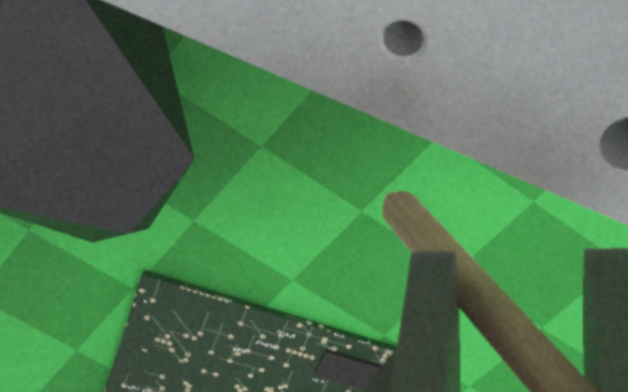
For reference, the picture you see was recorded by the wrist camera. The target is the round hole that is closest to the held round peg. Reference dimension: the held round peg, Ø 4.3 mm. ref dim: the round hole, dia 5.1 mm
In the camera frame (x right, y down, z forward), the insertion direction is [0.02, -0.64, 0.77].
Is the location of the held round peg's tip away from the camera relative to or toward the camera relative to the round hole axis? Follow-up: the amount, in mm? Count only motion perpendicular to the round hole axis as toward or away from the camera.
Away, 4.9 mm
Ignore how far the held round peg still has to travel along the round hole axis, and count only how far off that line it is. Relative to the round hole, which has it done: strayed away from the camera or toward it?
away
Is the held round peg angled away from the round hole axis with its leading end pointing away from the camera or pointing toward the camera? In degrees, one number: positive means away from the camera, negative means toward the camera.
17
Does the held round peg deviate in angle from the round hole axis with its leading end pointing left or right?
Left
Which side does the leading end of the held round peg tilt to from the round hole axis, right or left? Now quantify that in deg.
Left, 22°
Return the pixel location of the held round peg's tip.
[392, 200]
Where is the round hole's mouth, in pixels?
[403, 40]
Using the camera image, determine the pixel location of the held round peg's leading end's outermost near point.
[392, 191]
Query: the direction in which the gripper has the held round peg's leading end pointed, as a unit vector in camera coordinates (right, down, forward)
[-0.38, -0.40, 0.83]
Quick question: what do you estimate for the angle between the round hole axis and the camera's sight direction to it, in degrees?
31°
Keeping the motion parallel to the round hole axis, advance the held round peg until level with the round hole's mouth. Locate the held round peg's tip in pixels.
[405, 74]
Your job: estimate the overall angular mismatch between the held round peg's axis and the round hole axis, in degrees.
27°
